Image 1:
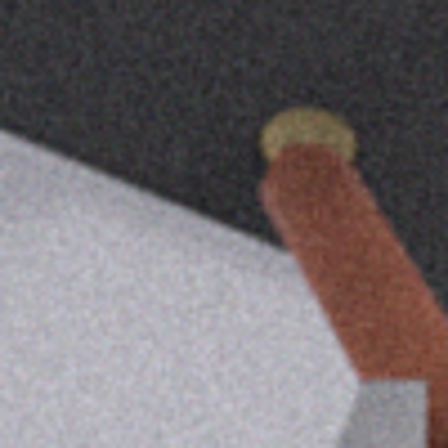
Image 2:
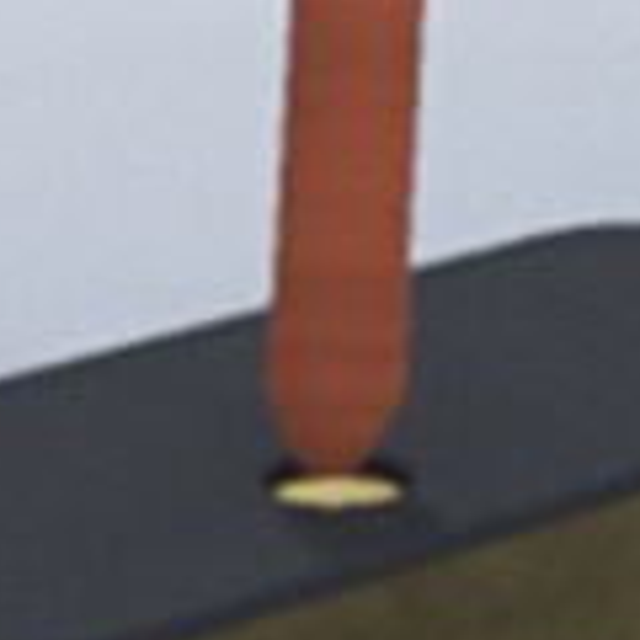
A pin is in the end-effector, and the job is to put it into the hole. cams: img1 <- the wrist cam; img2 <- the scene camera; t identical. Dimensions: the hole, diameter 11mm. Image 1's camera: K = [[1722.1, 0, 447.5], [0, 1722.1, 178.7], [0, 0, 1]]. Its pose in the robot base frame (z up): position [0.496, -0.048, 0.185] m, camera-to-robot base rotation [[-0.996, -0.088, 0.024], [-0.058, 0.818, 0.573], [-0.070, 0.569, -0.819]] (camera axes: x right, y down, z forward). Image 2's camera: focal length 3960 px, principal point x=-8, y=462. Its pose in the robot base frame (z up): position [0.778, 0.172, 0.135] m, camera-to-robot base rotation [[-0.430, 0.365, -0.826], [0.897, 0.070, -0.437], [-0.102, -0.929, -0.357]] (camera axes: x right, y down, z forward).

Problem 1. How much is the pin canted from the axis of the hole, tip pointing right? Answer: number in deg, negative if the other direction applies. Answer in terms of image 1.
-21
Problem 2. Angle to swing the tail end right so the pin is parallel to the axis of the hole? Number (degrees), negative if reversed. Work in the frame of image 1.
-21
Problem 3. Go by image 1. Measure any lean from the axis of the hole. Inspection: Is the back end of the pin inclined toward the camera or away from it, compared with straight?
The back end is inclined 6° toward the camera.
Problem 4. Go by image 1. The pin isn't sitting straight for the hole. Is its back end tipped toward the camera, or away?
Toward
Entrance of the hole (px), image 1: x=308, y=151
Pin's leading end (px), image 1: x=291, y=155
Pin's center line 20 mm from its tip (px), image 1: x=347, y=253
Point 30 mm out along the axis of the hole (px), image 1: x=288, y=327
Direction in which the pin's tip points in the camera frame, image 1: [-0.37, -0.52, 0.77]
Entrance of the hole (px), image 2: x=337, y=477
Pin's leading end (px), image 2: x=328, y=474
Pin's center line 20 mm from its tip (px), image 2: x=344, y=213
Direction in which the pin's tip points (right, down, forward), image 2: [-0.06, 1.00, -0.05]
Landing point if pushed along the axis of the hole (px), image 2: x=328, y=484
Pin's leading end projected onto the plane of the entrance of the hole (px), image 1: x=291, y=151
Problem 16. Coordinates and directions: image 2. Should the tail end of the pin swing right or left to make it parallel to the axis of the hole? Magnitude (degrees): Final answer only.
4 degrees left
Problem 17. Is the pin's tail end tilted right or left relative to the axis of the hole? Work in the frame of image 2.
Right
